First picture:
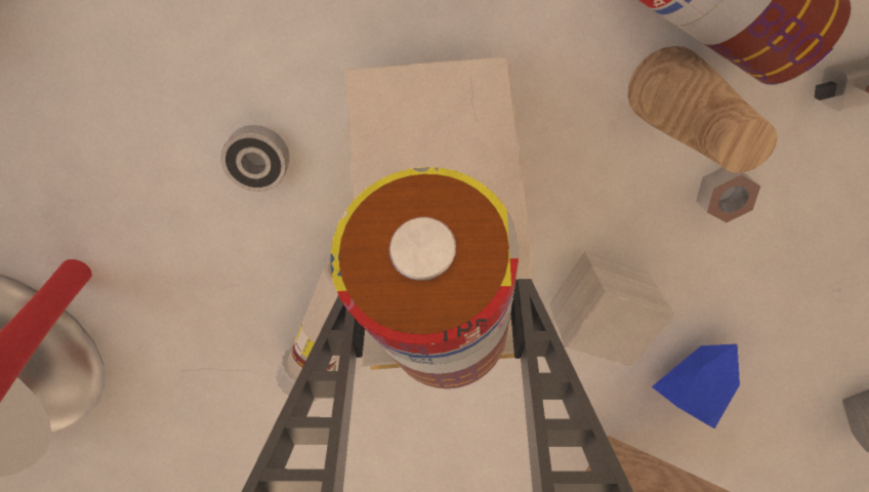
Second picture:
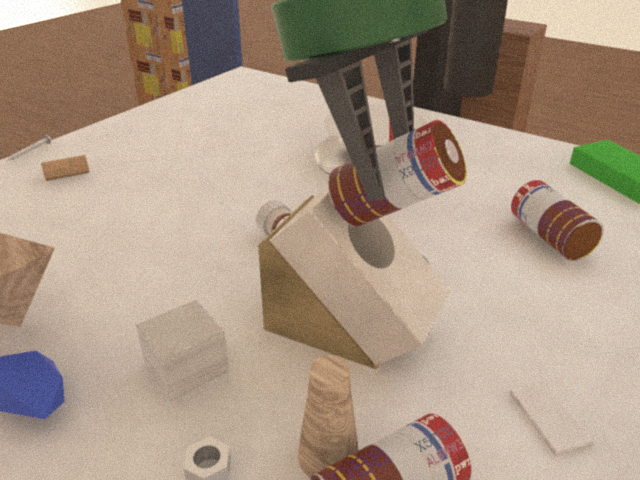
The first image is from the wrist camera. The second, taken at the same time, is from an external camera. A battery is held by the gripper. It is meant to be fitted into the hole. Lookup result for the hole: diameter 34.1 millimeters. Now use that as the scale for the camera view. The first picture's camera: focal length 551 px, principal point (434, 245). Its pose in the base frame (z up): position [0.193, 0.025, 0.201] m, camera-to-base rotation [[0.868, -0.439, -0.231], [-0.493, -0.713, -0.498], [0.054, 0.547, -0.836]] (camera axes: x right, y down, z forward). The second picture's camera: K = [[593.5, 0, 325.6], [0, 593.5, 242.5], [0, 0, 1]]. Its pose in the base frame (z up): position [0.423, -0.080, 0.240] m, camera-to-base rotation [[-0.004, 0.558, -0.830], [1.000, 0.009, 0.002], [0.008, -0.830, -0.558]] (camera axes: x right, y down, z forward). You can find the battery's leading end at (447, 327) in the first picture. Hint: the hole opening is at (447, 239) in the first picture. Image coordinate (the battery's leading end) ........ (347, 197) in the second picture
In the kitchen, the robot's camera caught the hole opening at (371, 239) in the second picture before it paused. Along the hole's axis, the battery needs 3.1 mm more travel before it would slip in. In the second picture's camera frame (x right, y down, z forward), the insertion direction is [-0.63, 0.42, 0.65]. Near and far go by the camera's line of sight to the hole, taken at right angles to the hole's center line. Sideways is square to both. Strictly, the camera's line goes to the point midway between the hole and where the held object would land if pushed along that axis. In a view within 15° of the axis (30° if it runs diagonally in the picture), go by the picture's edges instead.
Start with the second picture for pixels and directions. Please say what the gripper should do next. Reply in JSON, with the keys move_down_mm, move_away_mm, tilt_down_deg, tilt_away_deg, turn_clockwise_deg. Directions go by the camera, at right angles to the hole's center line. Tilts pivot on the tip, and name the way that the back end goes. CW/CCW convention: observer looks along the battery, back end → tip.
{"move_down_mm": 25.6, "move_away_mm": 2.0, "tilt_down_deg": -10, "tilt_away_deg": -6, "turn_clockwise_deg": 0}

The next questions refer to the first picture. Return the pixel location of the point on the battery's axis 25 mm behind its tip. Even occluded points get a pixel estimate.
(439, 304)

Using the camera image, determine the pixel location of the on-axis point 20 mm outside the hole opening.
(448, 223)

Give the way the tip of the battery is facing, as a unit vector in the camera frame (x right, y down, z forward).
[0.09, 0.36, 0.93]

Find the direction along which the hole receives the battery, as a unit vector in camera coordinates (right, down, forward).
[0.01, 0.19, 0.98]

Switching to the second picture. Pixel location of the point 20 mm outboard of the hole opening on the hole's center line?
(398, 222)

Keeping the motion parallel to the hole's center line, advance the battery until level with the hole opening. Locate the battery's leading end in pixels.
(343, 200)

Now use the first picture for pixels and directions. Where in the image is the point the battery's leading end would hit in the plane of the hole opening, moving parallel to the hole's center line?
(447, 328)
